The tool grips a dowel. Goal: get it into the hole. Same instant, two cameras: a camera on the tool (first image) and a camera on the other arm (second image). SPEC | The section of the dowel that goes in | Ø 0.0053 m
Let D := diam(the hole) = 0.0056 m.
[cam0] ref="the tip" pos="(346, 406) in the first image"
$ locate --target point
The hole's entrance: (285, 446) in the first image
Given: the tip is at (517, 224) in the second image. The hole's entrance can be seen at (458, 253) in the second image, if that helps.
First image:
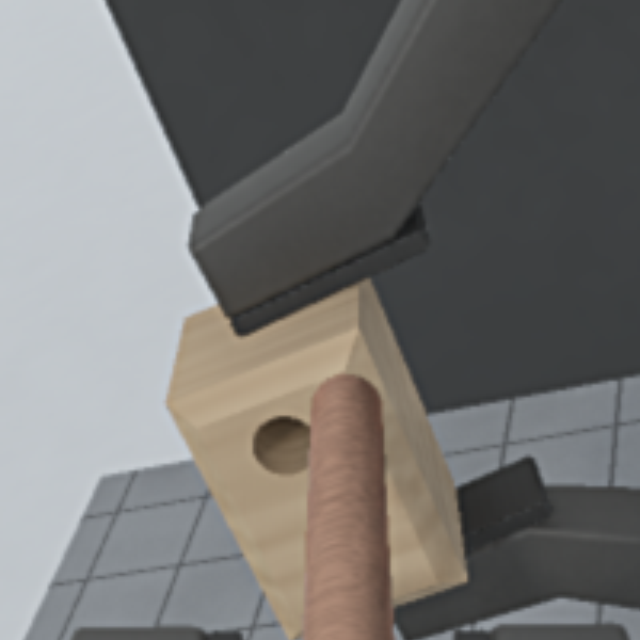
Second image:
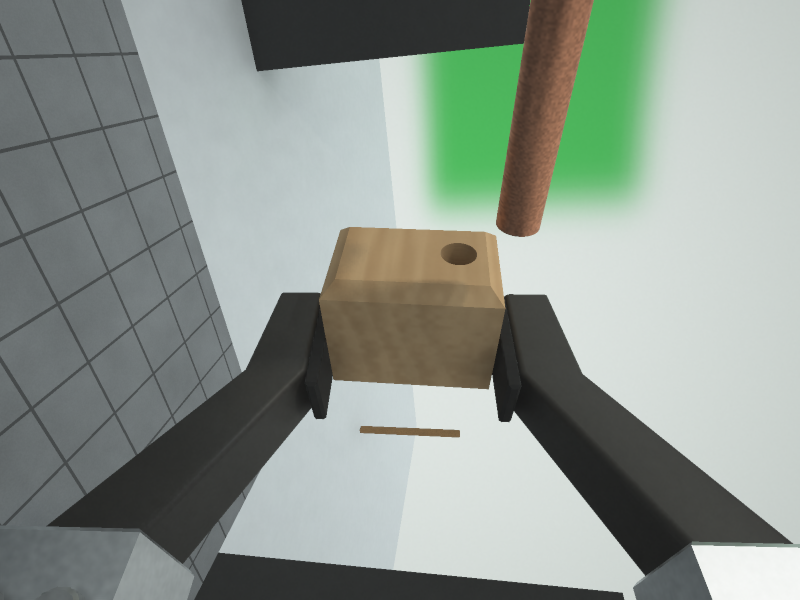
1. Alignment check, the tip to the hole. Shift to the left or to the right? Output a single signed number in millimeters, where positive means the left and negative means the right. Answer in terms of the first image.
4.7
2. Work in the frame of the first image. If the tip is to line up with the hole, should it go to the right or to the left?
Left
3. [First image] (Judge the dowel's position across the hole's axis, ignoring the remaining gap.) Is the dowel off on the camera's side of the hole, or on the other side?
the camera's side
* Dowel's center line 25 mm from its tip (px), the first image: (347, 588)
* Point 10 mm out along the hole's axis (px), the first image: (281, 504)
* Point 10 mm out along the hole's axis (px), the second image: (464, 195)
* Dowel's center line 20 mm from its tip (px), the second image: (553, 40)
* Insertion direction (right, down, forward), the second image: [0.01, 0.73, 0.68]
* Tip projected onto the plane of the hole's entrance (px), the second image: (504, 291)
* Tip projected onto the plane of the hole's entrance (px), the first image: (346, 347)
